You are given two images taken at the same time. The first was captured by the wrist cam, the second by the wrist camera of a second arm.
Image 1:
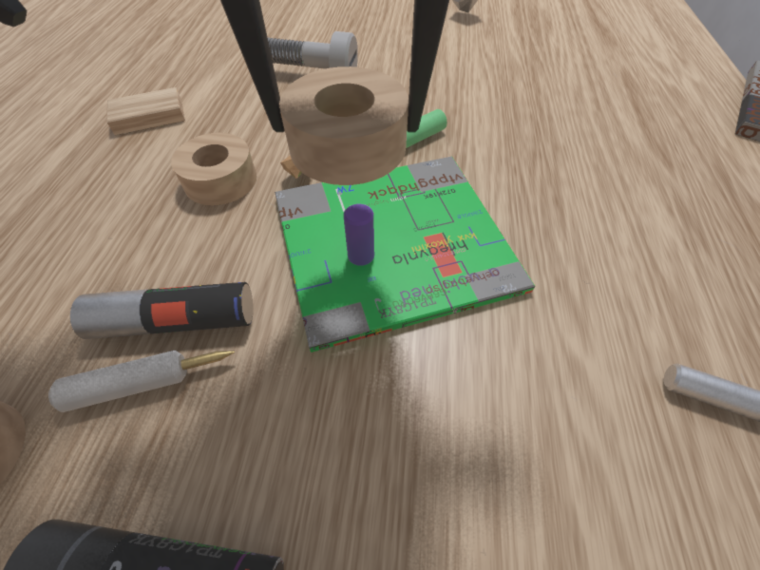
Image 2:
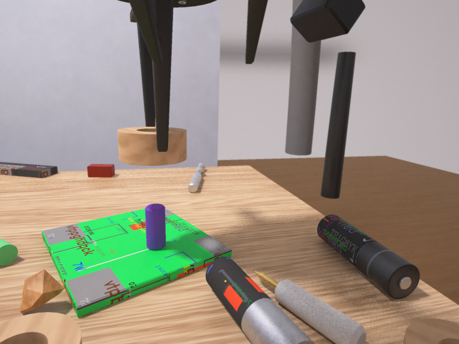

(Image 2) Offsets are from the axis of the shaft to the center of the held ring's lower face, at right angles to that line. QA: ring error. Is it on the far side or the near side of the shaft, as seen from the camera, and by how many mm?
Near side, 2 mm
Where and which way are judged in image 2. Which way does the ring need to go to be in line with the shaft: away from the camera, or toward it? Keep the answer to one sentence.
It needs to go away from the camera.
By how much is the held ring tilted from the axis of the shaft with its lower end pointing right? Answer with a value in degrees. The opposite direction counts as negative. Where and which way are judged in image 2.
0
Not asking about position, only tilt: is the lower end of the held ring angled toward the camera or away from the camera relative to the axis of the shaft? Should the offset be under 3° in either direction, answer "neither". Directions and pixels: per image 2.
neither
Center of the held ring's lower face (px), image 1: (348, 146)
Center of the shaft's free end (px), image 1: (358, 212)
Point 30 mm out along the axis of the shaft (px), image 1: (354, 150)
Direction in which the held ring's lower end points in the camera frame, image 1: [0.00, 0.58, 0.81]
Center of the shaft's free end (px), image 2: (155, 206)
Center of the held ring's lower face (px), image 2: (153, 158)
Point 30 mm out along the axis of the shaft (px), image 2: (153, 160)
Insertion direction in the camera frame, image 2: [-0.03, 0.97, 0.24]
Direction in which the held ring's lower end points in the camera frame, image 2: [-0.03, 0.97, 0.24]
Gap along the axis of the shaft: 31 mm
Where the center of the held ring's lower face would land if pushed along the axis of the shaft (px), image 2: (155, 207)
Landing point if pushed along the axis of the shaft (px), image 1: (353, 212)
